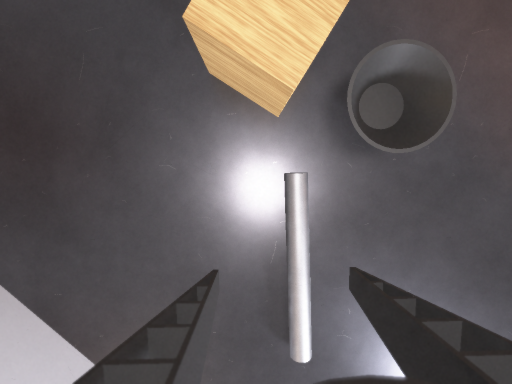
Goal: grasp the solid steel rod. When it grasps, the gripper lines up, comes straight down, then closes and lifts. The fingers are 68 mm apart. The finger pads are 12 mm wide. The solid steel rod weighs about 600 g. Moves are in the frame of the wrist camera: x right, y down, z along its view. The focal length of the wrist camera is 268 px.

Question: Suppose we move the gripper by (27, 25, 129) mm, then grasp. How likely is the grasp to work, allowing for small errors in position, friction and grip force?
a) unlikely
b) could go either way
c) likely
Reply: c

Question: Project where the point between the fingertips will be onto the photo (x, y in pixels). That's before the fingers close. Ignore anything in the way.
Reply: (297, 262)

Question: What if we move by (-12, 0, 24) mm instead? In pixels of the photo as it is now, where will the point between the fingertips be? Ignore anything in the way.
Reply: (259, 266)

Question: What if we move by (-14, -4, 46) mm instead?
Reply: (257, 252)

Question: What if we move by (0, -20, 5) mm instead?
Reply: (283, 239)

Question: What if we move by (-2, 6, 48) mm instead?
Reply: (273, 265)

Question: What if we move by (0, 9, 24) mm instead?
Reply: (280, 280)

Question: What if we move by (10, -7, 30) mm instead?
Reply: (295, 252)

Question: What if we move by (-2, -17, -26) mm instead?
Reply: (286, 259)

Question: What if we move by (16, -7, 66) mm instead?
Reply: (295, 242)
